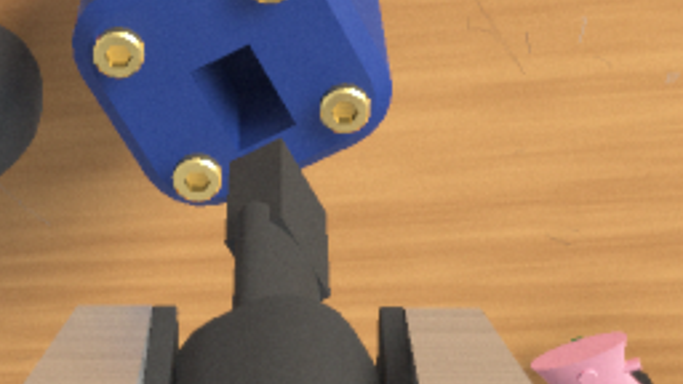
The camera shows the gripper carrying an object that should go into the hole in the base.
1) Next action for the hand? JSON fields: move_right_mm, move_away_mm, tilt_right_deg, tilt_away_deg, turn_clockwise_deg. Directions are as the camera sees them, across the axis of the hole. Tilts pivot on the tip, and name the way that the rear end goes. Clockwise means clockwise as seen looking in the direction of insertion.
{"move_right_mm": -3.4, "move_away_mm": -2.2, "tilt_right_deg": 1, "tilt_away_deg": 2, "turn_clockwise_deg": 1}

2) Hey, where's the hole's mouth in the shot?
(243, 98)

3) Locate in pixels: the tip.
(278, 185)

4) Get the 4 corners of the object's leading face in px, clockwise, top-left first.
(232, 161), (280, 137), (323, 208), (275, 231)

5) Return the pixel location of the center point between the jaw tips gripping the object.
(277, 349)

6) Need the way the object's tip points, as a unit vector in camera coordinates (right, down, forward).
[0.04, -0.47, 0.88]

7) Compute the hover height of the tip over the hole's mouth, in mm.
14 mm

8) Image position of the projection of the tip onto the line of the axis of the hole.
(242, 165)

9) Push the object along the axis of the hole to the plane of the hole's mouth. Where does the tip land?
(276, 117)
